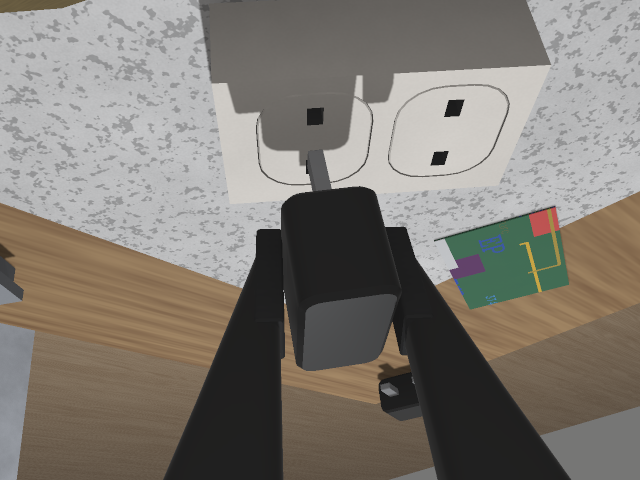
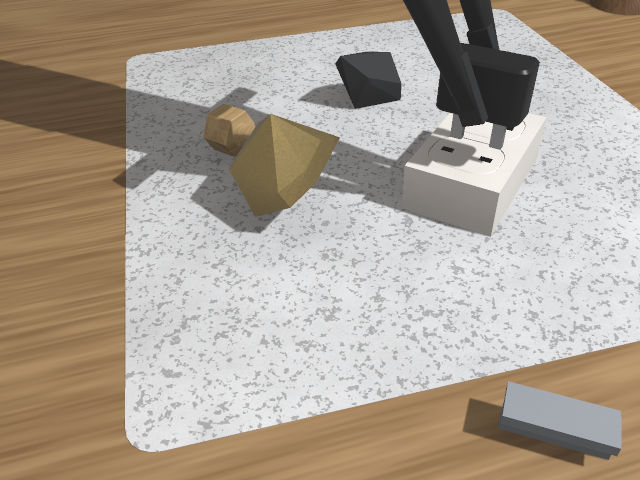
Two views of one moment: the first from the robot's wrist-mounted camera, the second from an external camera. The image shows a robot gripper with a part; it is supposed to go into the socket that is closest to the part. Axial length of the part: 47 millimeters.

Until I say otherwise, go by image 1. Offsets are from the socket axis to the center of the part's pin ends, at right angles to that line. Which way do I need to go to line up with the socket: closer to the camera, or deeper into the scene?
Closer to the camera.
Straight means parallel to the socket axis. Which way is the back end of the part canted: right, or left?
It's canted right.
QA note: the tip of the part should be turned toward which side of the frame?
Right
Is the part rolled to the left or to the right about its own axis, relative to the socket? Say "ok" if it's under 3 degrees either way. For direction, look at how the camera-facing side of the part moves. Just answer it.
ok
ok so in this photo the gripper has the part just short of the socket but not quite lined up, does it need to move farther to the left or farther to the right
farther to the right
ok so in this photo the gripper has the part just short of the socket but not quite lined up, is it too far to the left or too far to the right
too far to the left
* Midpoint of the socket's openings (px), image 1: [314, 142]
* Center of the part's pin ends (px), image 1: [313, 181]
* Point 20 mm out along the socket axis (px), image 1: [321, 201]
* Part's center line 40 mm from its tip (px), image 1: [340, 309]
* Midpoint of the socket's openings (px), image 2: [466, 154]
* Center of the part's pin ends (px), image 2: [475, 142]
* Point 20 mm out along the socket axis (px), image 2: [471, 122]
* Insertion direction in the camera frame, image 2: [0.03, 0.76, 0.65]
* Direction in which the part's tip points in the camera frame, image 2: [0.00, 0.80, 0.61]
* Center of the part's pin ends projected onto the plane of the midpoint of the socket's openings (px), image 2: [473, 157]
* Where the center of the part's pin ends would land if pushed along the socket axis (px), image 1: [309, 153]
